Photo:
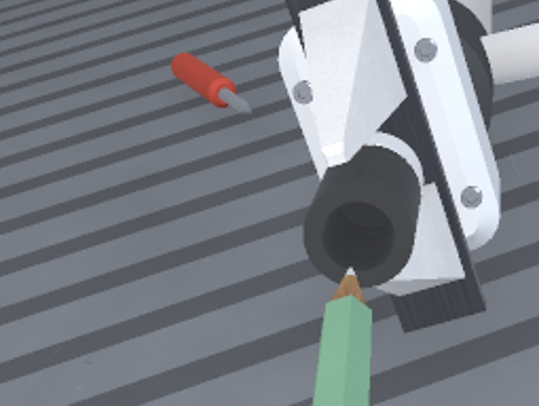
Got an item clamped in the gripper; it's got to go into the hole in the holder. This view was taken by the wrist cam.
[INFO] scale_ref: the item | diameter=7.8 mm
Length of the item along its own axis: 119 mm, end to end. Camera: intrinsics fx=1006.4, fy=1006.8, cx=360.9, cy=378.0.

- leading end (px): (350, 269)
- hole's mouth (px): (358, 236)
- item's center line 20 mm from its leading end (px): (346, 326)
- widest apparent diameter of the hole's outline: 74 px
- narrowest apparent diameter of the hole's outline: 68 px
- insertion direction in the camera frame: [0.10, -0.49, 0.86]
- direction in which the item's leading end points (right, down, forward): [0.02, -0.50, 0.86]
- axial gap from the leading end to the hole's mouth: 8.8 mm
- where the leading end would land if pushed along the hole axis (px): (356, 249)
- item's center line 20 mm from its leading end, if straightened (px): (335, 324)
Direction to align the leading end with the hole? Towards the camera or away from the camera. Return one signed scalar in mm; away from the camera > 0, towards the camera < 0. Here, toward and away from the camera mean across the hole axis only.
-2.2
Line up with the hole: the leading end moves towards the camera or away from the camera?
towards
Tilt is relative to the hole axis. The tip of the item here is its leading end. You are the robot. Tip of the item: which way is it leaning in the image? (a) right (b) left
b
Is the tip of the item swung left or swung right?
It's swung left.
